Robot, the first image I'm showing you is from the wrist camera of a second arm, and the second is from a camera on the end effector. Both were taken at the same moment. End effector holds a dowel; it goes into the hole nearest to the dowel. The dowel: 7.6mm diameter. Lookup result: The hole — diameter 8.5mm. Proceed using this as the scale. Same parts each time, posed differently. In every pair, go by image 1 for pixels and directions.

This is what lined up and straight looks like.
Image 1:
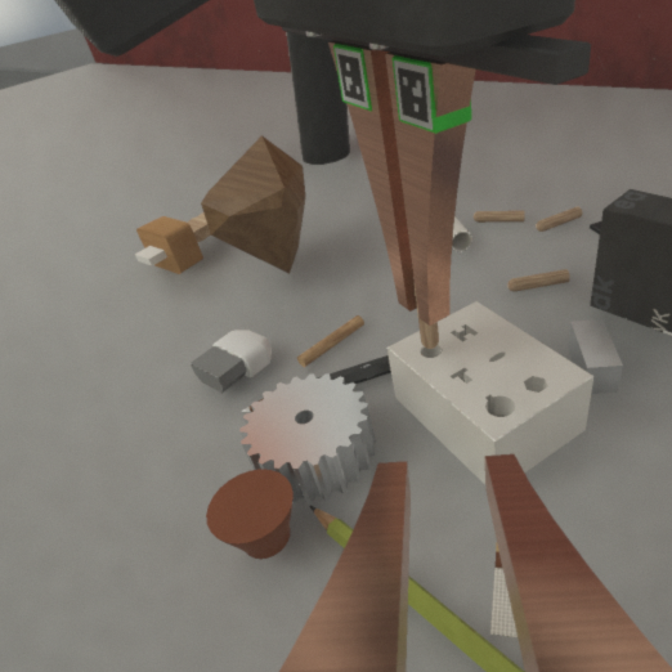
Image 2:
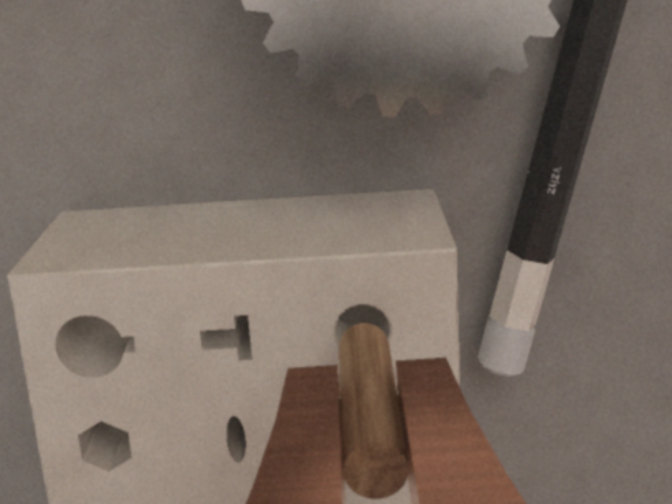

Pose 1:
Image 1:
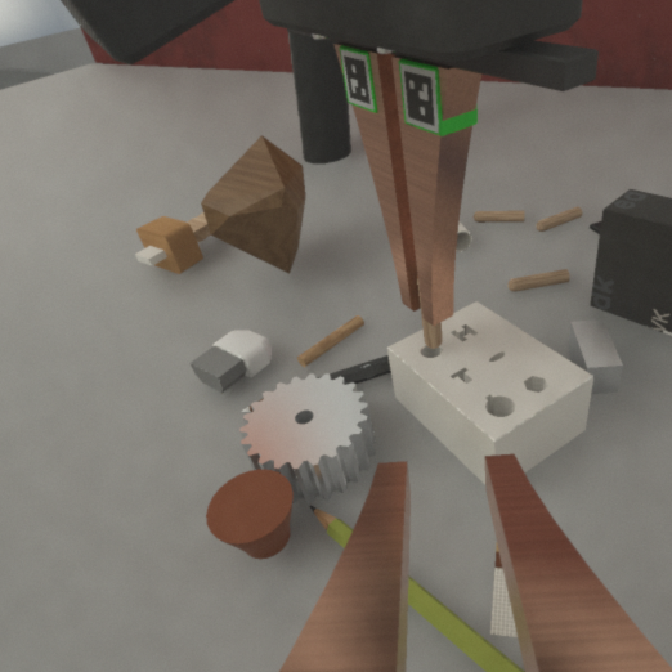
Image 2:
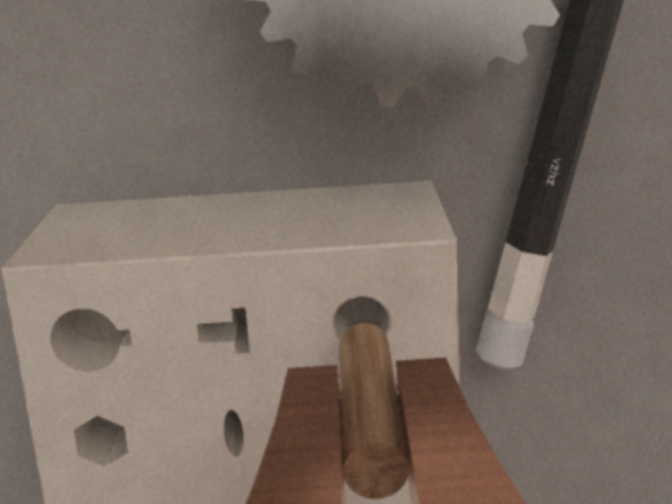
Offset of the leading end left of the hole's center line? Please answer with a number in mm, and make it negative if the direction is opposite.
-1.4
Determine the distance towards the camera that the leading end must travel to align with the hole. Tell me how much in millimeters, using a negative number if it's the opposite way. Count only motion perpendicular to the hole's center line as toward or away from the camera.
1.1
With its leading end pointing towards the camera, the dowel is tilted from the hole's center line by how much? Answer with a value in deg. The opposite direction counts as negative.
0
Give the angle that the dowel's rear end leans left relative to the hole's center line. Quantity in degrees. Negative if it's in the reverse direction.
0
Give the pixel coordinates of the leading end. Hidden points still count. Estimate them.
(434, 346)
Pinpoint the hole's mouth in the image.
(431, 350)
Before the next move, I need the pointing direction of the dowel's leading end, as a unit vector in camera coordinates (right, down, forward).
[0.10, 0.75, 0.66]
